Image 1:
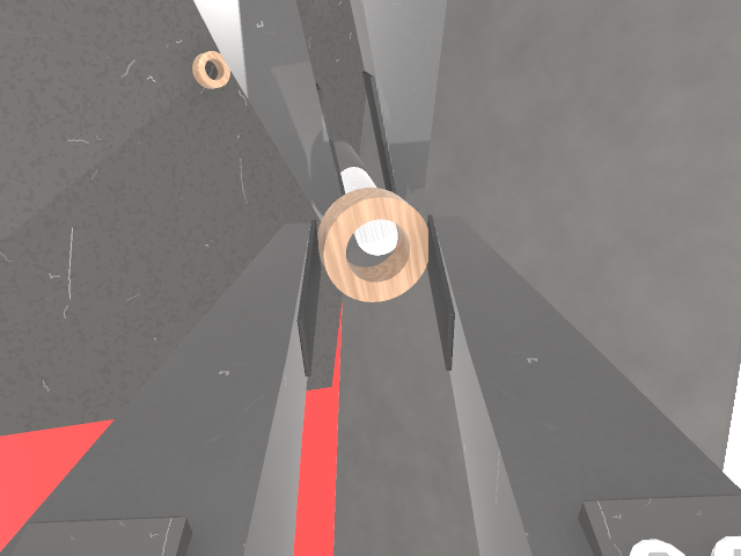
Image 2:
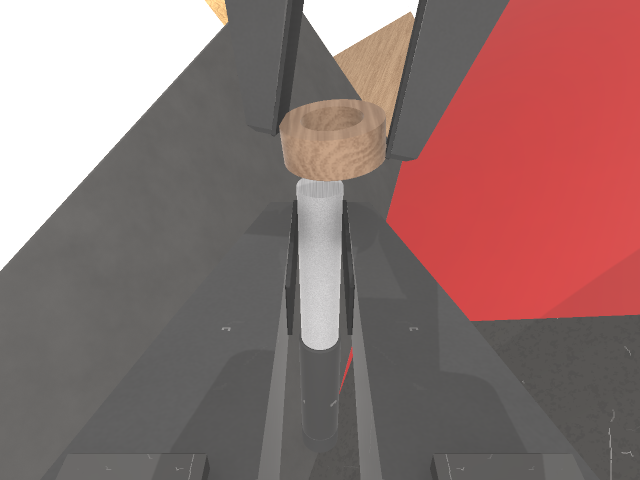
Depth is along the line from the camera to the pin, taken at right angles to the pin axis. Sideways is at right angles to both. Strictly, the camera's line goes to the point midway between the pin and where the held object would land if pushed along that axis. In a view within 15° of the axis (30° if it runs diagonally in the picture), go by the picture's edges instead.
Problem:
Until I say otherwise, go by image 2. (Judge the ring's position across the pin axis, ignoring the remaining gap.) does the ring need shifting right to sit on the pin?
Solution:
no
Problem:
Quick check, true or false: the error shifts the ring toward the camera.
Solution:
True
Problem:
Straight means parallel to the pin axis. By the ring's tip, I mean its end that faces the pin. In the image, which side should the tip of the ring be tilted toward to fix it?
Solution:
Left
